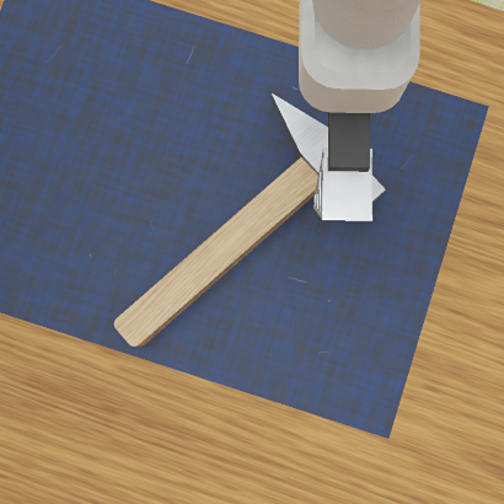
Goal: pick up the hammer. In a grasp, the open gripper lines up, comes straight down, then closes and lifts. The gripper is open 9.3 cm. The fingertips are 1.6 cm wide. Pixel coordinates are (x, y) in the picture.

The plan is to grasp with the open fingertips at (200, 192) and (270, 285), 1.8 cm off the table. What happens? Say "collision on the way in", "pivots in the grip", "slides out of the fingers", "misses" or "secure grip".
pivots in the grip
